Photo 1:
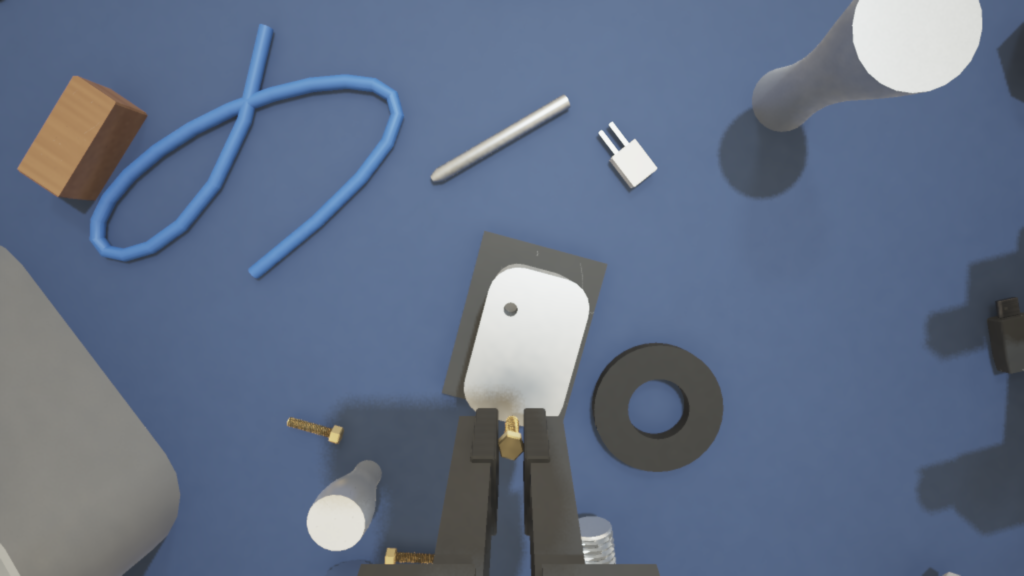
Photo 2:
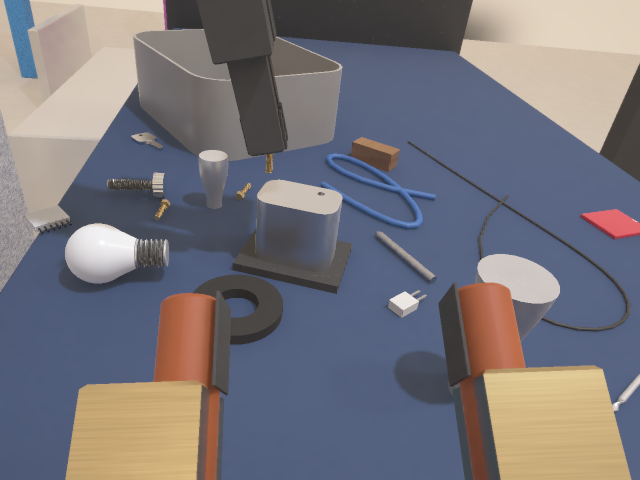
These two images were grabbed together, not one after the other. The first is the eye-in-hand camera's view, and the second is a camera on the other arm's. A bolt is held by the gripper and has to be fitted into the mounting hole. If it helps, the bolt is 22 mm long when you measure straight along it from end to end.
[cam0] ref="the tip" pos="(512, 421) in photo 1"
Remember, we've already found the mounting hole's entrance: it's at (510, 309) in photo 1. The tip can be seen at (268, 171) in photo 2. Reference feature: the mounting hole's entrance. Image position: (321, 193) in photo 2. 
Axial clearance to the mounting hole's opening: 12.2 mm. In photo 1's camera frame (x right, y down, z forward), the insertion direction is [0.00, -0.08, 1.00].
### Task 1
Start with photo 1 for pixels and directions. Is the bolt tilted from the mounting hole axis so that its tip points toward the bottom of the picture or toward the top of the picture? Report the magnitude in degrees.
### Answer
1° down

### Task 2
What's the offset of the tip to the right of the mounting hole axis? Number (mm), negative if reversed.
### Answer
1

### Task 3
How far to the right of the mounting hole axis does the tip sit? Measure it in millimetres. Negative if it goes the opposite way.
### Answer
1

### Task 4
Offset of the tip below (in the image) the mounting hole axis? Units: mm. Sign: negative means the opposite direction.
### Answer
32
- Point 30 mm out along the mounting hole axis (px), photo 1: (509, 322)
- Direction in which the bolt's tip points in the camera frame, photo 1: [0.01, -0.06, 1.00]
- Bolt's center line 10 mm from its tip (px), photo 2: (269, 156)
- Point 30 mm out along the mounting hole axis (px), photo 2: (326, 147)
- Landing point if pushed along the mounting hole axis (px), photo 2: (267, 190)
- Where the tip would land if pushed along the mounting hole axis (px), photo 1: (512, 409)
